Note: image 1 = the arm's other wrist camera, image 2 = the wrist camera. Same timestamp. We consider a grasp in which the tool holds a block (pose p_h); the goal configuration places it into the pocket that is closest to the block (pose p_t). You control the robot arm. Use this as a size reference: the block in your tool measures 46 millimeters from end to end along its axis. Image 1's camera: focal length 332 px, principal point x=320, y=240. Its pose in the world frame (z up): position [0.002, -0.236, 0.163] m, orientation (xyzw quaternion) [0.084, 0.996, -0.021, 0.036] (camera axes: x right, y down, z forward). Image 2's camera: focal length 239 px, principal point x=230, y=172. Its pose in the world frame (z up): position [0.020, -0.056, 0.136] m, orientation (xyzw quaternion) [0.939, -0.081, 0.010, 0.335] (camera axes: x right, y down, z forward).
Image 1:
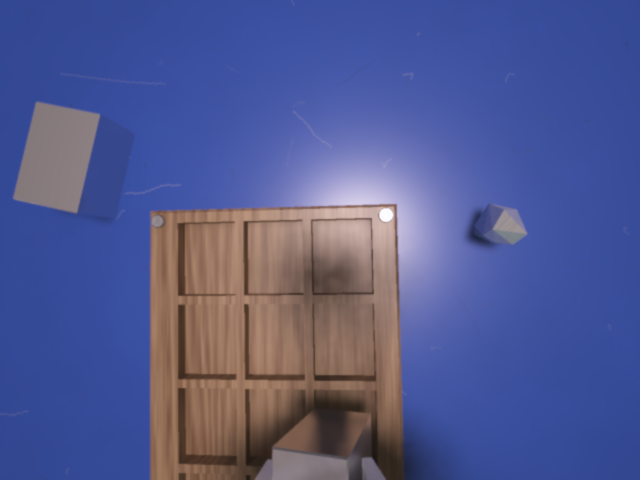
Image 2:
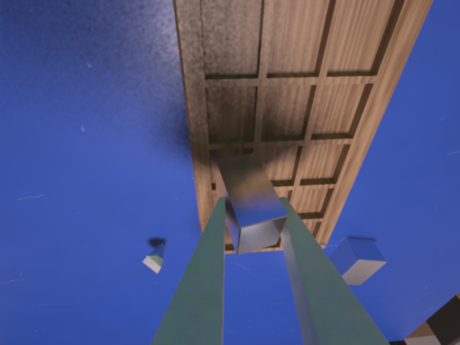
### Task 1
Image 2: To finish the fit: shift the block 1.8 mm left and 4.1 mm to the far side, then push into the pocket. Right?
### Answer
Not yet. Tilt the block's rear end 11° left and 11° to the near side, pivoting on its leading end. Then make that move, and slide it straight in.
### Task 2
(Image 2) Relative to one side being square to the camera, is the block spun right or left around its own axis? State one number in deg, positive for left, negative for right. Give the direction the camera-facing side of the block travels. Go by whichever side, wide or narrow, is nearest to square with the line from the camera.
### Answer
-17
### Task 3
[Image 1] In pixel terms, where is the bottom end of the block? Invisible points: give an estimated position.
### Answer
x=342, y=450
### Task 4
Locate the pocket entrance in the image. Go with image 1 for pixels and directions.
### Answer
x=345, y=429
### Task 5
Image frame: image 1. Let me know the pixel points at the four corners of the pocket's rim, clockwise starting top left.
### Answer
x=313, y=389, x=376, y=390, x=378, y=470, x=315, y=468
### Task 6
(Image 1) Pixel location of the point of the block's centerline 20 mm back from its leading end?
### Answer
x=330, y=471
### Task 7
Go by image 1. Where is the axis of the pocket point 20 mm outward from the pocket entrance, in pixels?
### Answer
x=345, y=456
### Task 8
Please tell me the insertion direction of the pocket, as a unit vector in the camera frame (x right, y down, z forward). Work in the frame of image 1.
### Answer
[0.08, 0.04, 1.00]
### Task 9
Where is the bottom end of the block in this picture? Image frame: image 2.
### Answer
x=234, y=173
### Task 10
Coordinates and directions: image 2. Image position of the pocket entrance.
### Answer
x=231, y=170
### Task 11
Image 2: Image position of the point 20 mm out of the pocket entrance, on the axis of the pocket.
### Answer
x=233, y=190
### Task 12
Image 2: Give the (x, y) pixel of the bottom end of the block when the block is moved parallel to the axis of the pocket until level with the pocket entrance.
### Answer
x=233, y=165
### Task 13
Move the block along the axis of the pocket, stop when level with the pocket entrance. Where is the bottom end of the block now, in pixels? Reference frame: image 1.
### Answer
x=343, y=438
